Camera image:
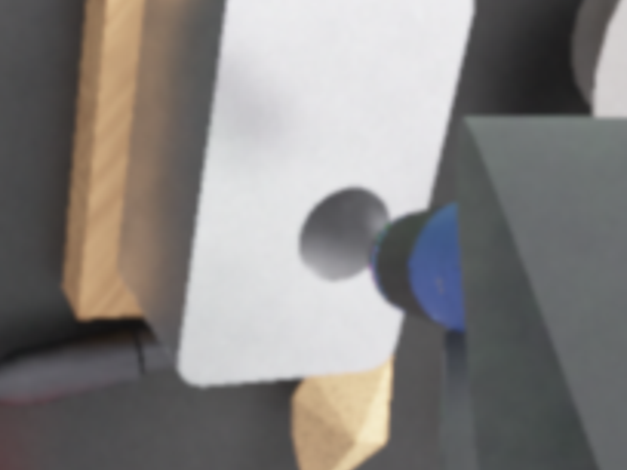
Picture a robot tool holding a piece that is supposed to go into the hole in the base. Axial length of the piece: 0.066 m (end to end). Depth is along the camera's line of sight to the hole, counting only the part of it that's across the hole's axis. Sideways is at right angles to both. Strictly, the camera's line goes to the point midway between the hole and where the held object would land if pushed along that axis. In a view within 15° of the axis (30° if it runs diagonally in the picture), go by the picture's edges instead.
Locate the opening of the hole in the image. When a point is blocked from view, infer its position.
(345, 235)

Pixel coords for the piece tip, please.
(420, 263)

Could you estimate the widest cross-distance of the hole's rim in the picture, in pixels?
105 px

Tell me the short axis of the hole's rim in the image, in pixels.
83 px

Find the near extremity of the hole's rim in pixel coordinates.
(312, 207)

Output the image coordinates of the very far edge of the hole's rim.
(376, 261)

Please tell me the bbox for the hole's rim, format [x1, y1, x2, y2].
[297, 186, 390, 281]

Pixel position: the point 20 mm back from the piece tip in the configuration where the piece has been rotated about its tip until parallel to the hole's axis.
(486, 317)

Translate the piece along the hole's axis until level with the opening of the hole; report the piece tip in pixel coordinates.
(338, 195)

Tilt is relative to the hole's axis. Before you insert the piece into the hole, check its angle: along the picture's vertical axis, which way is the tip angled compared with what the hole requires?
Down

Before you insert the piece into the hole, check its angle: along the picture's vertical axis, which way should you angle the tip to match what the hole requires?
Up

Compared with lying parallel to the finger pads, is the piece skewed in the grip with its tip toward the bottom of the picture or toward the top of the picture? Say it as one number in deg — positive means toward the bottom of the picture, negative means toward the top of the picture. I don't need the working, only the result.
+27

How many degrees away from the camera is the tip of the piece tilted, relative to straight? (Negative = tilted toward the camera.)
32°

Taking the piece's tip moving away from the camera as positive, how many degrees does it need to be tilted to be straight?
-32°

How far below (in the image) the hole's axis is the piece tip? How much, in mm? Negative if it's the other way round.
-5.1

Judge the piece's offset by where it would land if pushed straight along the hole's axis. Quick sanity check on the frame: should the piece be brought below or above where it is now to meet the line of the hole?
Below

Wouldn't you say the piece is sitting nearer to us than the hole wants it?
Yes

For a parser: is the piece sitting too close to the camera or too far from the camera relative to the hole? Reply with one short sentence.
It is too close to the camera.
